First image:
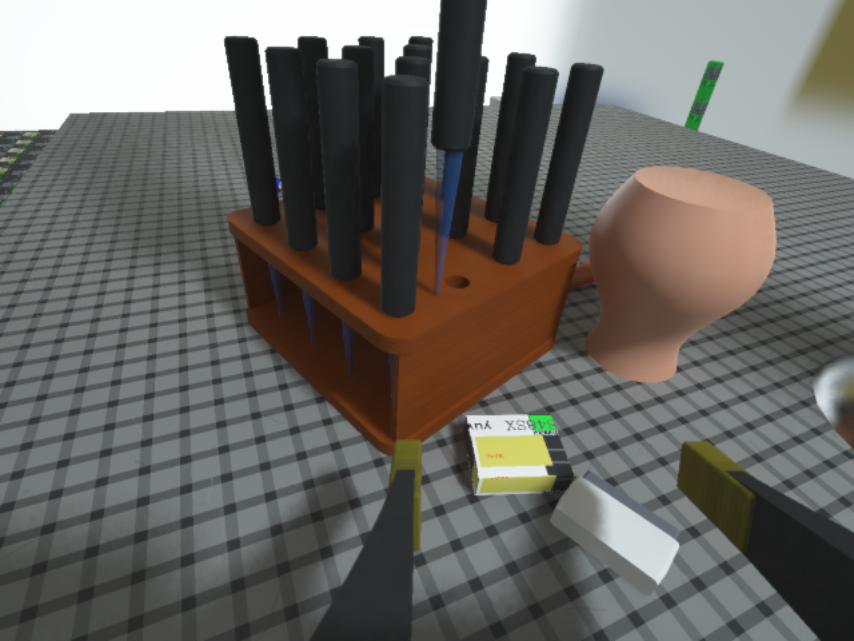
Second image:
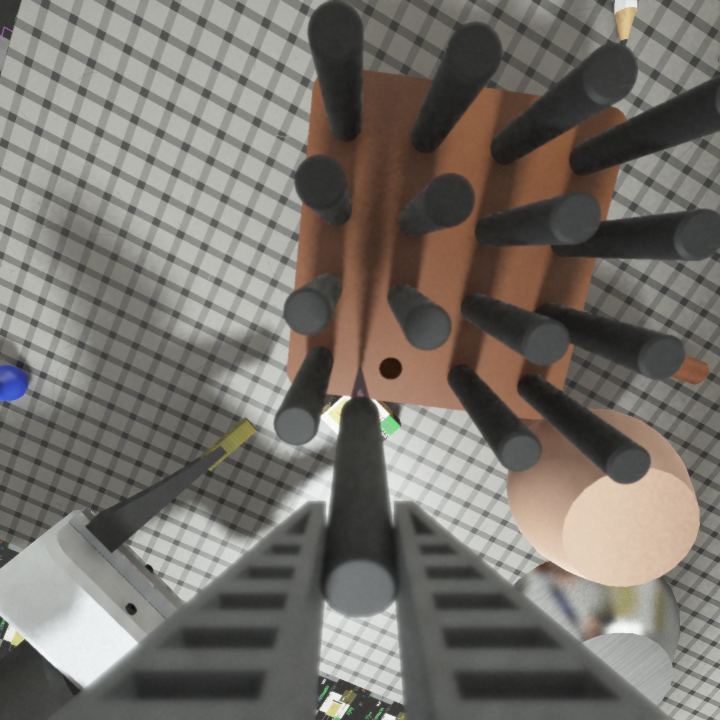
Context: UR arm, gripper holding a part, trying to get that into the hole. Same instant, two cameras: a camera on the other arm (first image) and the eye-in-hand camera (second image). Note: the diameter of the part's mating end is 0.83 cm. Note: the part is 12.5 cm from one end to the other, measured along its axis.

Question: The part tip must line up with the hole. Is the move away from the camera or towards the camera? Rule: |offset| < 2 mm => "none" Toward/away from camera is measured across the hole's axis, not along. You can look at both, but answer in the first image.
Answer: away
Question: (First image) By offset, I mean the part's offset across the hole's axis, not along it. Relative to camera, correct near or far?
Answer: Far
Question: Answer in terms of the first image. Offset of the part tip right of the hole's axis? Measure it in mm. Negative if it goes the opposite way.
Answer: -7.3
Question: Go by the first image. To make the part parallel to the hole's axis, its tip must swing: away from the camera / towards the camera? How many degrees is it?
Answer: 0°
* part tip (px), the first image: [436, 294]
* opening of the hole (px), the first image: [457, 281]
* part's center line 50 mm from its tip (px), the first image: [449, 156]
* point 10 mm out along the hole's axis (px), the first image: [460, 258]
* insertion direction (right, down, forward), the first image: [-0.07, 0.81, 0.59]
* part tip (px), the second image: [359, 368]
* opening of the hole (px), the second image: [390, 368]
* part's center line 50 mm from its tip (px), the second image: [359, 410]
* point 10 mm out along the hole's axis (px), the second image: [392, 375]
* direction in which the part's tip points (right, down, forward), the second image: [0.00, -0.24, 0.97]
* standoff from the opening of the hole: 0.1 mm
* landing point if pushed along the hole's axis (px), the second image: [359, 368]
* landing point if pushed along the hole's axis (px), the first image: [436, 294]
